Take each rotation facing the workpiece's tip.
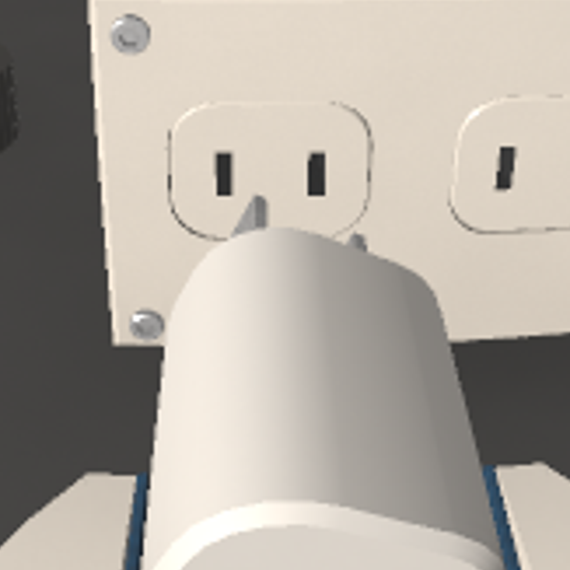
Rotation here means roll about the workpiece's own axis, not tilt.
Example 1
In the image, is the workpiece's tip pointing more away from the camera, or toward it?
Away
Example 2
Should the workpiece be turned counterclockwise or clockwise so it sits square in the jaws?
Clockwise
